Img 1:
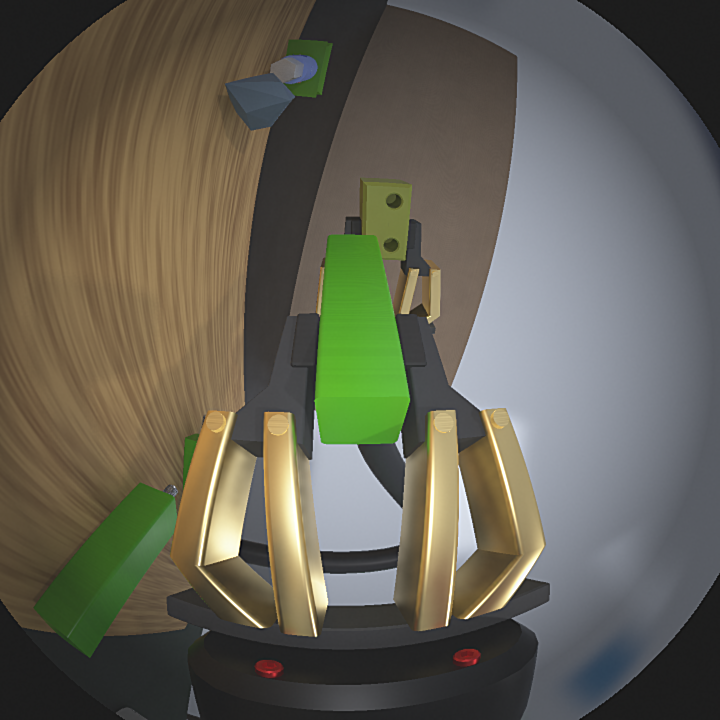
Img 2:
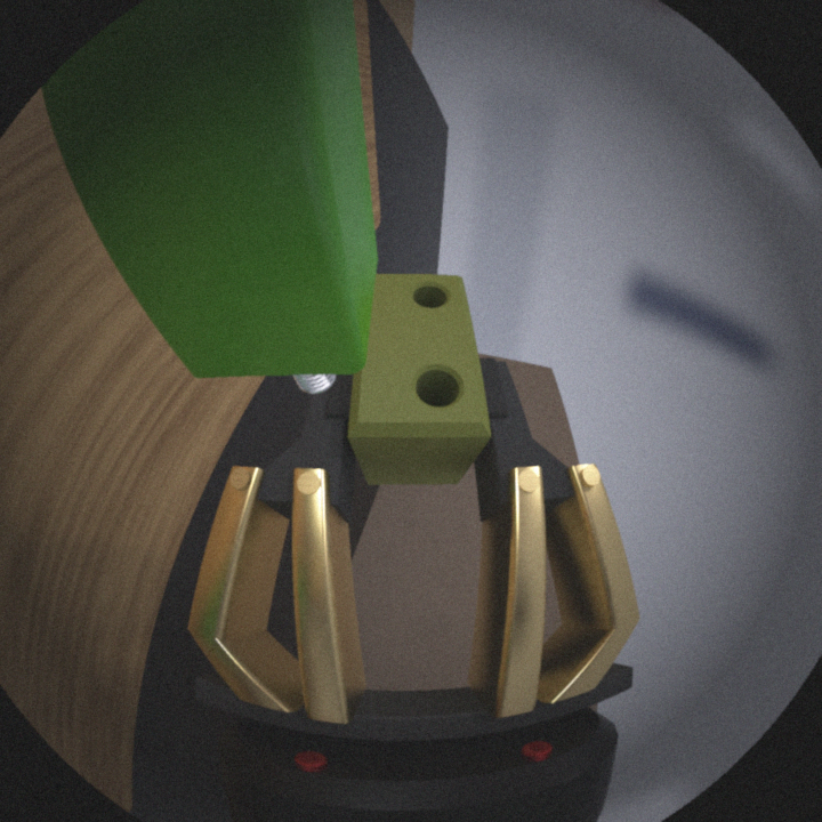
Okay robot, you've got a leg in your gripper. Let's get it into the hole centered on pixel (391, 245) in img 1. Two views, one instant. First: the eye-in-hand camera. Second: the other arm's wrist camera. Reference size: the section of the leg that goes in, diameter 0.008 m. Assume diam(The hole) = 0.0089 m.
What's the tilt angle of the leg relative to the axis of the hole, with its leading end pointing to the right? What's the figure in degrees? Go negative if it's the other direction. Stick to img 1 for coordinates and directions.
0
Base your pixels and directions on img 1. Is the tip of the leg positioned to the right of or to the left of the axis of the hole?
left
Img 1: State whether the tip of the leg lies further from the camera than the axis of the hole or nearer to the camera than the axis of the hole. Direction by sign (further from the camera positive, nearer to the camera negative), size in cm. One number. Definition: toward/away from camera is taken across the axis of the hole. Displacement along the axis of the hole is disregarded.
-0.70
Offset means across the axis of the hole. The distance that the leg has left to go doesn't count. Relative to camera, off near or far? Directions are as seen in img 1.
Near
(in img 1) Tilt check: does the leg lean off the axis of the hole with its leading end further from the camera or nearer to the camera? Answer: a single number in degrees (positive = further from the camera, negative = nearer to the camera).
0
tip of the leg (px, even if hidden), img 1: [351, 245]
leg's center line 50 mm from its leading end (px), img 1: [353, 282]
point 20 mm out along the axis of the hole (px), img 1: [396, 257]
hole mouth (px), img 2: [438, 385]
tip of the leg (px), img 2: [316, 378]
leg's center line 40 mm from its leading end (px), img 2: [244, 175]
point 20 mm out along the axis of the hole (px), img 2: [451, 312]
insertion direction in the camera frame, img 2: [0.00, 0.46, 0.89]
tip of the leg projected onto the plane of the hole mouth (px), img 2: [319, 384]
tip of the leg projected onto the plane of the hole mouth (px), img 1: [351, 244]
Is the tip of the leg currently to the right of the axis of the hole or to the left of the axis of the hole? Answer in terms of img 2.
left
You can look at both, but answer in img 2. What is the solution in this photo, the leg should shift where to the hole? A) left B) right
B
